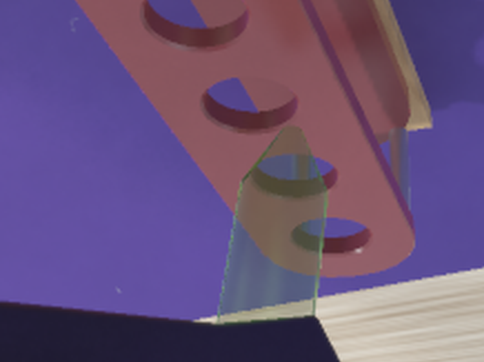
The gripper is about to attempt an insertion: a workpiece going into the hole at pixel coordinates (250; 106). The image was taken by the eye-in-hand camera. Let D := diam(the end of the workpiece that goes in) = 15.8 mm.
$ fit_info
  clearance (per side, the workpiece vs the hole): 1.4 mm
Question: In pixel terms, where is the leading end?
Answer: (292,132)
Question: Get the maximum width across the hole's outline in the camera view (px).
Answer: 94 px
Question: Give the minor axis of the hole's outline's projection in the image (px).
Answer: 53 px
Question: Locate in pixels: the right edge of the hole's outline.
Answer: (297,108)
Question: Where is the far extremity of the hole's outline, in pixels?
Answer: (250,132)
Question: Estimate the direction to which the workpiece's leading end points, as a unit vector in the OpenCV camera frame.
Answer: [0.14, -0.78, 0.61]
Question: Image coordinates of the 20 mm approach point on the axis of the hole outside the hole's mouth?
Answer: (245,195)
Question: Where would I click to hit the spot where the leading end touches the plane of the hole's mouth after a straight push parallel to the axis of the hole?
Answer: (293,87)
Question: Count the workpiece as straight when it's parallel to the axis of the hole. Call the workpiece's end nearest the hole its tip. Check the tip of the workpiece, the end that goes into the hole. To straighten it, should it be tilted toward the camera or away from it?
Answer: Toward the camera
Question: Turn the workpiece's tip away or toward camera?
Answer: toward
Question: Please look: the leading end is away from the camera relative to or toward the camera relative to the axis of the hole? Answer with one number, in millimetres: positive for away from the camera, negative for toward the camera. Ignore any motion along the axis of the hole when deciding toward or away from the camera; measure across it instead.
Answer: -7.0
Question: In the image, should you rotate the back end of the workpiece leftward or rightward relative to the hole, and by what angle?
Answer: Rightward, 5°
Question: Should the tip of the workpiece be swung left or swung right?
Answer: It should be swung left.
